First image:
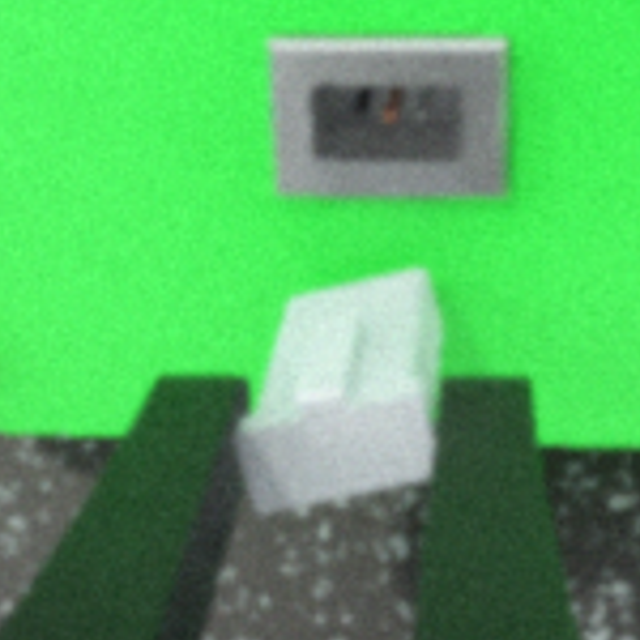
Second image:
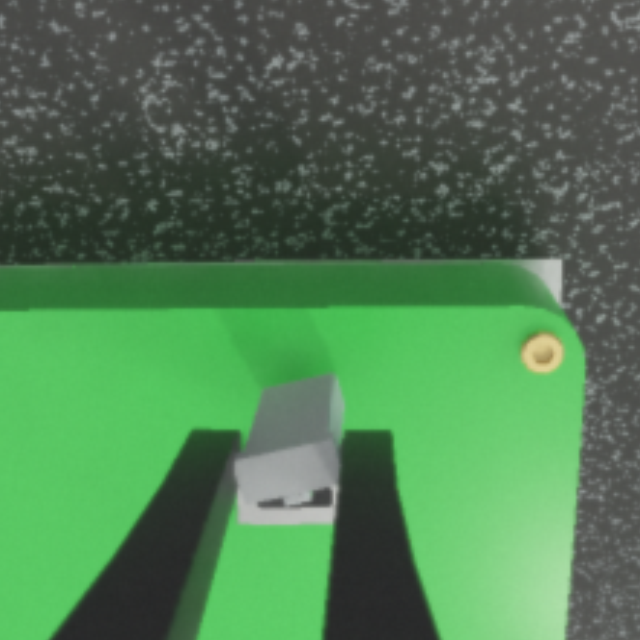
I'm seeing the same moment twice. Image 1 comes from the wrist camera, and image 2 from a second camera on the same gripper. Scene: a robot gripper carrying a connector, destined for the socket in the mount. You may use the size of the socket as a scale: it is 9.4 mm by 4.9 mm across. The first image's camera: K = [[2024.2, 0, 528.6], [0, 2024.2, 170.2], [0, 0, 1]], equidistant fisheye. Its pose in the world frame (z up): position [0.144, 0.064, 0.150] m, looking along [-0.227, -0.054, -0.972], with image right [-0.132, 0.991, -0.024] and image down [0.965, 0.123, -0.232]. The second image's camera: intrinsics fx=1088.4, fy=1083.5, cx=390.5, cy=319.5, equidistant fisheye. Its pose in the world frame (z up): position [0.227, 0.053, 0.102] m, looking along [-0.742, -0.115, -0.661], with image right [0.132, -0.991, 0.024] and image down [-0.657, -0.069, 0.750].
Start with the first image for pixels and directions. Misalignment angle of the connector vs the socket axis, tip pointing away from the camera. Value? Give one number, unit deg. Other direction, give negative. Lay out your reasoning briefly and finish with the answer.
If it were straight, the connector would be seen about 23° from end-on
It's seen about 22° from end-on
Its rear end leans 23 - 22 = 1° toward the camera, so its tip points away from the camera
=> 1
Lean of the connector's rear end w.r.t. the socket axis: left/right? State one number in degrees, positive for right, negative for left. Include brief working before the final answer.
Tip at [366, 313]
20 mm back along its center line: [338, 450]
If it were straight, that would be at [328, 450]
The difference has a component of 9.9 px right
At about 18.59 px/mm, that's 9.9 / 18.59 = 0.5 mm
Its rear end leans asin(0.5 / 20) = 1° that way, so its tip points left
=> 1
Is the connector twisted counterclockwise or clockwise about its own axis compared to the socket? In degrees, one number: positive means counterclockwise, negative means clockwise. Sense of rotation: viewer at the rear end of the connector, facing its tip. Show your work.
Across its tip, its midline runs from [297, 329] to [435, 297]
Matched to the socket, that would run from [295, 313] to [437, 313]
So it's rolled about 14° counterclockwise
=> 14
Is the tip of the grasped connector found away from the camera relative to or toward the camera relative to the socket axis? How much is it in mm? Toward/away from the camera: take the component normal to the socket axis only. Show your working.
The first image: tip at [366, 313], socket at [386, 123]
The second image: tip at [303, 396], socket at [293, 490]
Let g be the gap along the axis, d the offset away from the first image's camera, and s the offset to the right in the first image
s ≈ 2.2 mm
In the first image it looks 11.8 mm out along the axis: 0.3 g + 0.95 d - 0.03 s = 11.8
In the second image it looks -11.0 mm out along the axis: 0.45 g - 0.88 d - 0.14 s = -11.0
Solving: g = 0.4 mm, d = 12.4 mm
=> away, 12.4 mm
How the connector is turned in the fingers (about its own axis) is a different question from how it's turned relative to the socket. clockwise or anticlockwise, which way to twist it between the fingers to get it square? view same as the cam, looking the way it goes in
clockwise
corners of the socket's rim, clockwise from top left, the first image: [309, 84], [463, 84], [464, 162], [311, 160]
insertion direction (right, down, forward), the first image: [0.03, -0.30, 0.95]
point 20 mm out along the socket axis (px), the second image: [283, 574]
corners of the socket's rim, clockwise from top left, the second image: [254, 472], [331, 472], [332, 507], [256, 508]
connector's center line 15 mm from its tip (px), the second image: [292, 449]
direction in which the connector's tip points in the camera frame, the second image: [0.00, -0.30, 0.95]
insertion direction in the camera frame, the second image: [-0.03, -0.30, 0.95]
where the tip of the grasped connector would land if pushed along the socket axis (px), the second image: [303, 396]
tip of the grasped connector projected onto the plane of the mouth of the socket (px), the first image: [366, 312]
